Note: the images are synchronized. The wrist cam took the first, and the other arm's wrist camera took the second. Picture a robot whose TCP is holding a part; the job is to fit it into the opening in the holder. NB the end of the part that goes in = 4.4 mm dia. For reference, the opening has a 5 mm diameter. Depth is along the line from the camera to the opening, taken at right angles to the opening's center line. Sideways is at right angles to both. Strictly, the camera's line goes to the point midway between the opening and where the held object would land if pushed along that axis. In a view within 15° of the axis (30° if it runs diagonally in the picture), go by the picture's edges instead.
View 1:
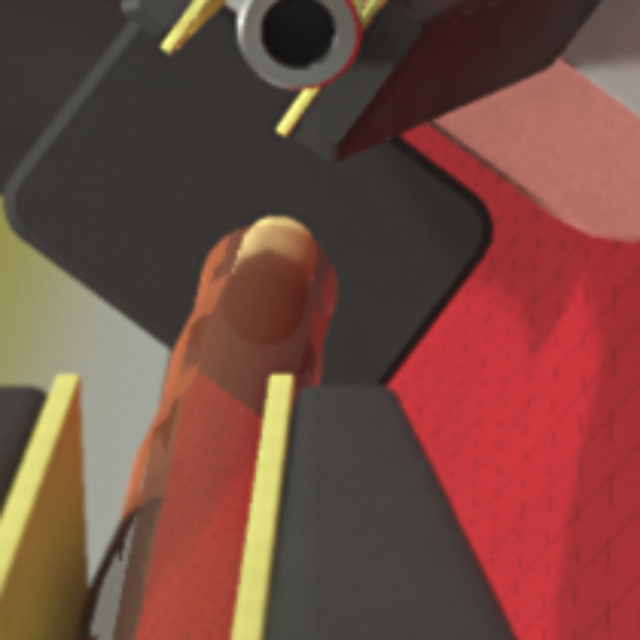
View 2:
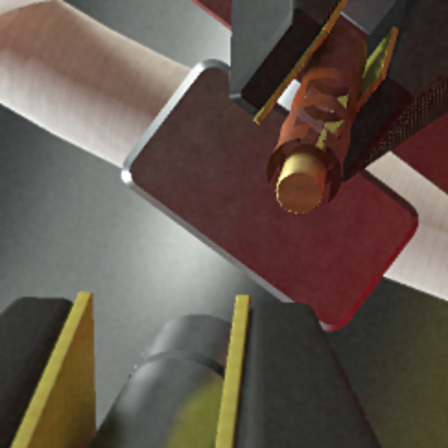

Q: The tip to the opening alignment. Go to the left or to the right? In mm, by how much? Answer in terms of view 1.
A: 0.9 mm left

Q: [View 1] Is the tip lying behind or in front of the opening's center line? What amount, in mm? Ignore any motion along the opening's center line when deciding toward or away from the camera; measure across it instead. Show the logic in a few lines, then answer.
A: Tip at x=279, y=251, opening at x=299, y=32
Gap along the axis ≈ 29.4 mm
Pushed straight in, it lands at x=301, y=100
Its miss has a component of 66.9 px away from the viewer
Scale that way ≈ 13.48 px/mm
Offset = 66.9 / 13.48 = 5.0 mm
Answer: 5.0 mm behind

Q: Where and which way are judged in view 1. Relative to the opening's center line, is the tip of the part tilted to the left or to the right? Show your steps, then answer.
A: Tip at x=279, y=251
30 mm back along its center line: x=212, y=495
If it were straight, that would be at x=242, y=496
The difference has a component of 29.8 px to the left
At about 22.43 px/mm, that's 29.8 / 22.43 = 1.3 mm
Its tail end leans asin(1.3 / 30) = 2° that way, so its tip points to the right
Answer: Right
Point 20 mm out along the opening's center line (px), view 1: x=284, y=119
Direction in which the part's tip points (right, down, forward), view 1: [0.02, -0.29, 0.96]
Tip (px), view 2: x=298, y=193
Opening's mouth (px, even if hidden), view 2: x=203, y=366
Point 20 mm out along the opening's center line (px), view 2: x=249, y=267
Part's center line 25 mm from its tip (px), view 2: x=321, y=118
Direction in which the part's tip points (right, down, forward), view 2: [-0.09, 0.29, -0.95]
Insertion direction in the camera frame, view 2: [-0.13, 0.27, -0.95]
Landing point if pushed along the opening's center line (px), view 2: x=243, y=319

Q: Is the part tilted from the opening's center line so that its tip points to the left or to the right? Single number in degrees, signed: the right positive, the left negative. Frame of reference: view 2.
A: +3

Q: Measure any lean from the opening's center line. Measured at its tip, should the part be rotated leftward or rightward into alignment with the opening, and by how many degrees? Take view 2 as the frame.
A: Leftward, 3°
